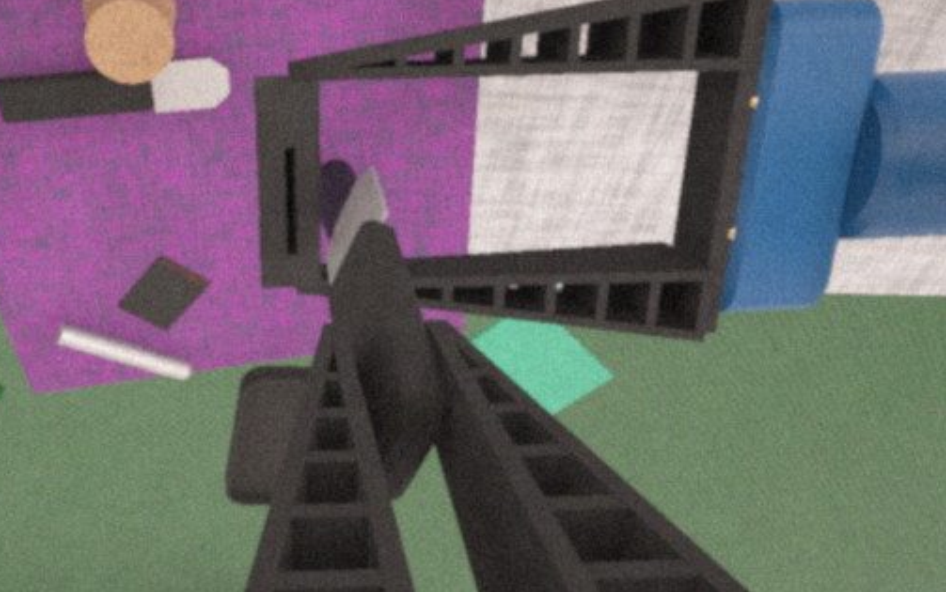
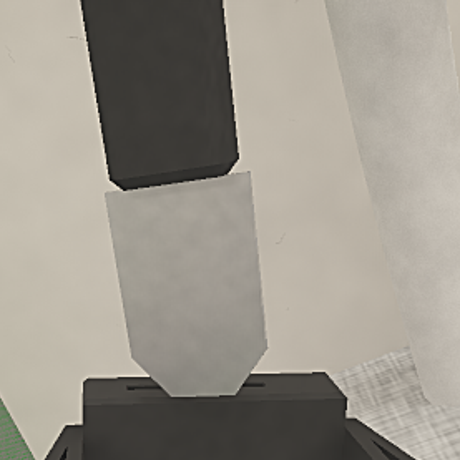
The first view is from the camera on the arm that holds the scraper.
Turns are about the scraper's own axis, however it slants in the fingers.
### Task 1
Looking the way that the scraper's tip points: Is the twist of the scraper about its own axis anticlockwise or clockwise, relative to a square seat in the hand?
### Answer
clockwise

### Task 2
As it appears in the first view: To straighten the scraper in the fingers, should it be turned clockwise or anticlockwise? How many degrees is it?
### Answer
24 degrees anticlockwise

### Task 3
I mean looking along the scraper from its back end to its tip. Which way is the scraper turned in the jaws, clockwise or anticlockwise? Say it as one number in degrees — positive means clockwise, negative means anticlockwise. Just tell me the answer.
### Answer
24
